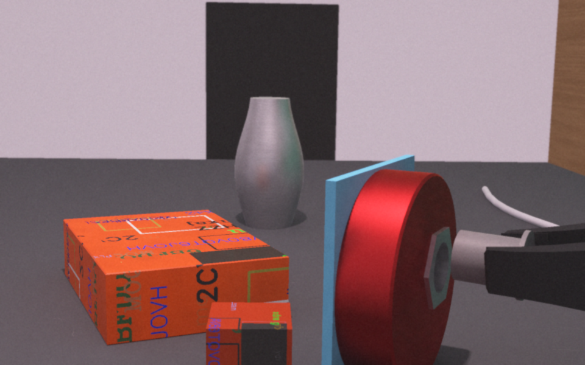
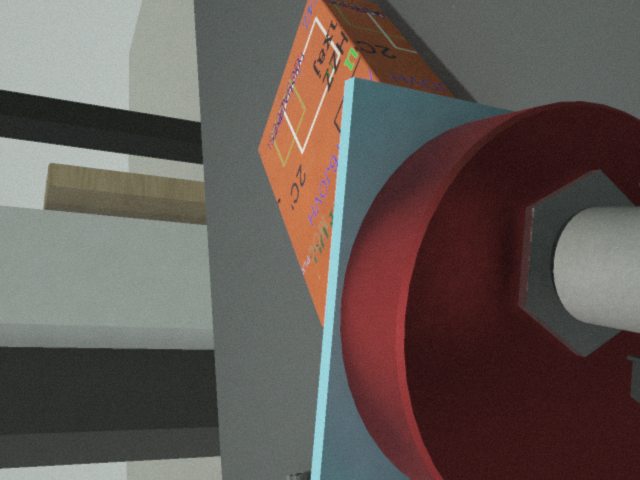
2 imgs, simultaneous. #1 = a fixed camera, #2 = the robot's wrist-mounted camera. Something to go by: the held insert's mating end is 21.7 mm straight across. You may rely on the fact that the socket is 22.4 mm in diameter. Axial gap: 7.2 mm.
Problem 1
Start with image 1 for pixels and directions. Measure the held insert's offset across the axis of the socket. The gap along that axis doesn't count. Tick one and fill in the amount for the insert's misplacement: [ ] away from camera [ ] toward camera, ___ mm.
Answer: Toward camera, 2.2 mm
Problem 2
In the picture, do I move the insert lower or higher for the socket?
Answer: Move it lower in the picture.
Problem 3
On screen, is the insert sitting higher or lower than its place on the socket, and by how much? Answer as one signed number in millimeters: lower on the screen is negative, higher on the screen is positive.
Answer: +6.4 mm
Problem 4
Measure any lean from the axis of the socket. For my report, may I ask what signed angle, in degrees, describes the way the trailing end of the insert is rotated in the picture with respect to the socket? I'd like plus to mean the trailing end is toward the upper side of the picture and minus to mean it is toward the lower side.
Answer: -2°
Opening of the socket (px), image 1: [441, 267]
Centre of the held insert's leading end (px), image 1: [458, 254]
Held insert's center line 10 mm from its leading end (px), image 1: [481, 258]
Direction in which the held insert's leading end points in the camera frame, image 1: [-0.88, -0.11, 0.45]
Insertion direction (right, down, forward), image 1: [-0.89, -0.08, 0.44]
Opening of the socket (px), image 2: [592, 263]
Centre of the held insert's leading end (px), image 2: [596, 265]
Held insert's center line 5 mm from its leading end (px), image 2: [619, 267]
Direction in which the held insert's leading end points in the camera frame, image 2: [-0.44, -0.04, 0.90]
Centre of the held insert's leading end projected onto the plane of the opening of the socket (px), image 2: [567, 263]
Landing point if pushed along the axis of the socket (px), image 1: [441, 252]
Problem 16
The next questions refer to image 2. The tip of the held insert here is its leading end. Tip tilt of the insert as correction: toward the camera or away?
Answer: As correction, the tip should be tilted 2° away from the camera.
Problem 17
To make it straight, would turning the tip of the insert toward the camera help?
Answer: No
